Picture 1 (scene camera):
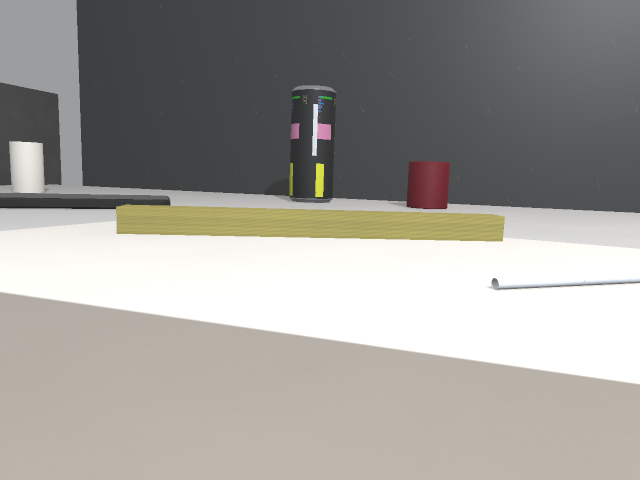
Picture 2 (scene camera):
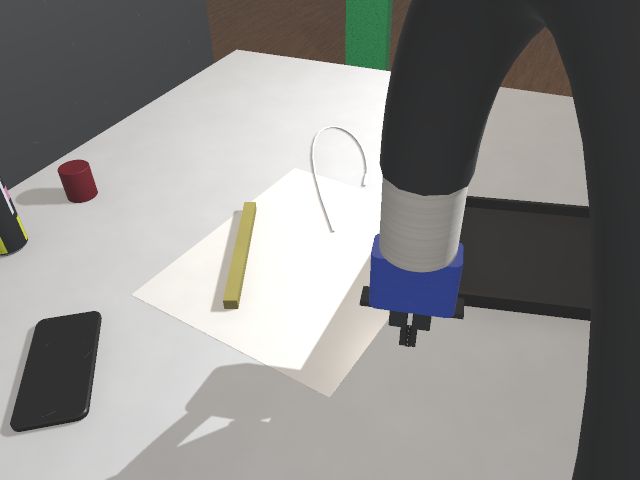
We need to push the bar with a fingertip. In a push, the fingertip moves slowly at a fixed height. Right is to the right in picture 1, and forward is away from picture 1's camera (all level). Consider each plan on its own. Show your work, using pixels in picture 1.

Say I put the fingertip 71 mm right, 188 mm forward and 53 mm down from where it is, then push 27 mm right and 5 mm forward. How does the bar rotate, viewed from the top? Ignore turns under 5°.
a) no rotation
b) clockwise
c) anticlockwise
Center of mass: [316, 223]
Path: [71, 214] to [129, 215]
The line of the push goes through the center of mass.
That leaves almost no lever to turn it.
Answer: a

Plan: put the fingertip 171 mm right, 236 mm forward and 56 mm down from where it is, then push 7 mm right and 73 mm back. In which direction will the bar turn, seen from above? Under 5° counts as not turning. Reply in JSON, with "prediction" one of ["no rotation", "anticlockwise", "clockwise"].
Center of mass: [316, 223]
Path: [280, 219] to [281, 234]
Looking along the push, its line passes 20 mm right of the center of mass.
Pushing on the right turns it counterclockwise.
Answer: {"prediction": "anticlockwise"}

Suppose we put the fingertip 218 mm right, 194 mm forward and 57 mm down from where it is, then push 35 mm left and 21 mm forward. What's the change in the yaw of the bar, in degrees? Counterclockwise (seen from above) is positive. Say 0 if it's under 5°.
Center of mass: [316, 223]
Path: [365, 231] to [298, 225]
Looking along the push, its line passes 2 mm left of the center of mass.
That leaves almost no lever to turn it.
Answer: 0

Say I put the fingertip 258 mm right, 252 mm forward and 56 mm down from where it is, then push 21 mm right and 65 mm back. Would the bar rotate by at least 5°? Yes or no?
Center of mass: [316, 223]
Path: [419, 220] to [488, 234]
Looking along the push, its line passes 75 mm left of the center of mass.
Pushing on the left turns it clockwise.
Answer: Yes

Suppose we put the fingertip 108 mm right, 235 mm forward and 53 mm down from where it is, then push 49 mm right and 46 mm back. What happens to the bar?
Center of mass: [316, 223]
Path: [174, 210] to [245, 220]
Looking along the push, its line passes 41 mm right of the center of mass.
Pushing on the right turns it counterclockwise.
Answer: It slides, and turns counterclockwise by about 20° (seen from above).
